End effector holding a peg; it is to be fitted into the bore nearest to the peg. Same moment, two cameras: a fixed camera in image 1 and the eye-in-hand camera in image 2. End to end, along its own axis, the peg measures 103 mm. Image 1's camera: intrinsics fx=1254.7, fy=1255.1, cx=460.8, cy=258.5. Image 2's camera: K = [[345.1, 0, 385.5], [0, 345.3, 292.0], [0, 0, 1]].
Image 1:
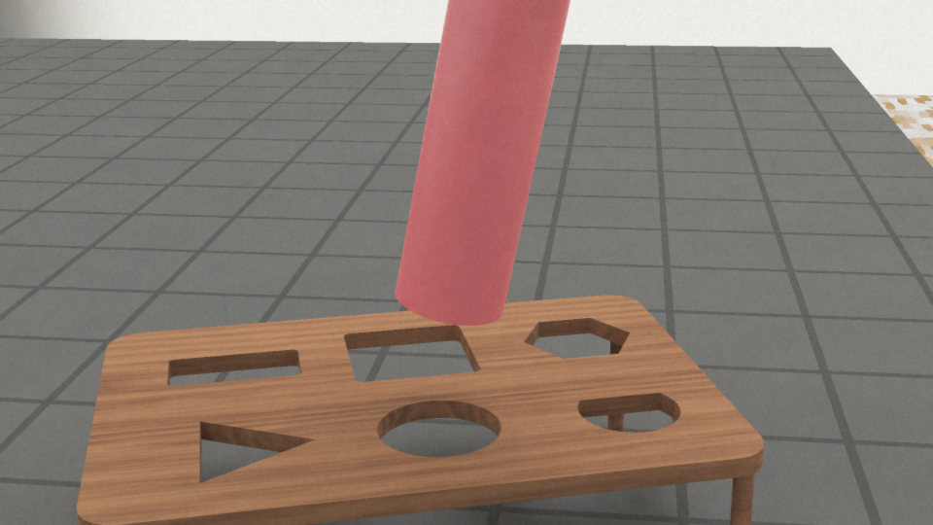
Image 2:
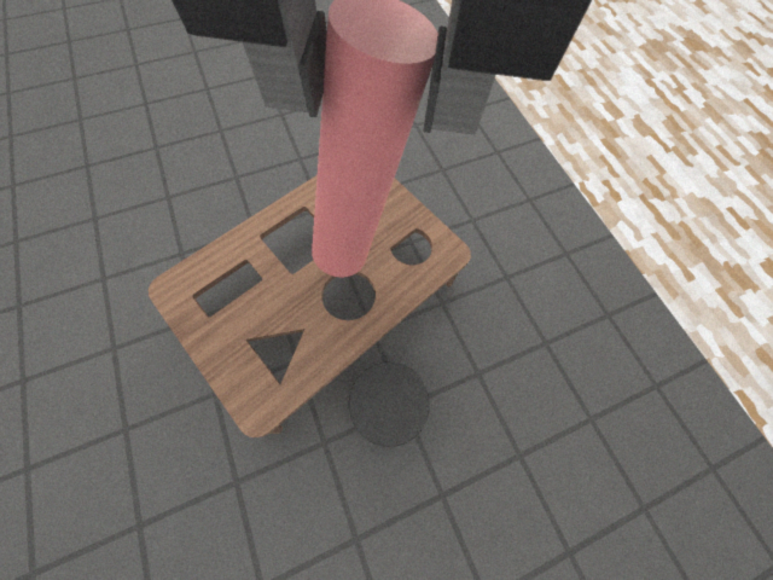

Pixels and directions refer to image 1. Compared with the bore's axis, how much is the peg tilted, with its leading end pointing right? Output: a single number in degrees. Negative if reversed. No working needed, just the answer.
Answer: -11
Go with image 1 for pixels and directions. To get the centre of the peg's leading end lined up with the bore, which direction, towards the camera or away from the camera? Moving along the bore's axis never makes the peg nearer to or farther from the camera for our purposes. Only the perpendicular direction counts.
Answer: Towards
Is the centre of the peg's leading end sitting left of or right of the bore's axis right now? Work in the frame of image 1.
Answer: Right
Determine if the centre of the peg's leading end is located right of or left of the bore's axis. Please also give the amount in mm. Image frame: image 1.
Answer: Right, 3.0 mm
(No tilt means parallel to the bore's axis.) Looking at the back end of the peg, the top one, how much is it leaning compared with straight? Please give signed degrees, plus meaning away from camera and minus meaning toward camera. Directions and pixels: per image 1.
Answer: -2°
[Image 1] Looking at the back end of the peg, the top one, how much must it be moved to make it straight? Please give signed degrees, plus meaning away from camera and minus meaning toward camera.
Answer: +2°
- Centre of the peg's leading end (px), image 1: (449, 301)
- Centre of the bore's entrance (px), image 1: (439, 427)
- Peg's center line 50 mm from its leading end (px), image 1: (488, 105)
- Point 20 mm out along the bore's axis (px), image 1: (437, 352)
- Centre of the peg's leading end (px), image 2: (339, 253)
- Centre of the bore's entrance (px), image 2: (348, 294)
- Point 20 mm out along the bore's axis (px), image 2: (346, 280)
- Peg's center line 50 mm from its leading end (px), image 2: (354, 182)
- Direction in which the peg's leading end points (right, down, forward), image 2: [-0.22, 0.42, 0.88]
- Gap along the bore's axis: 28.8 mm
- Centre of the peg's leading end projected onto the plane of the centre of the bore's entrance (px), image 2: (343, 276)
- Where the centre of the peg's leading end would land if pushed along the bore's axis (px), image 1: (451, 407)
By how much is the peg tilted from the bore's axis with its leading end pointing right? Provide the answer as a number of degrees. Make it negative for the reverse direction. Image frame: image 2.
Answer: -11
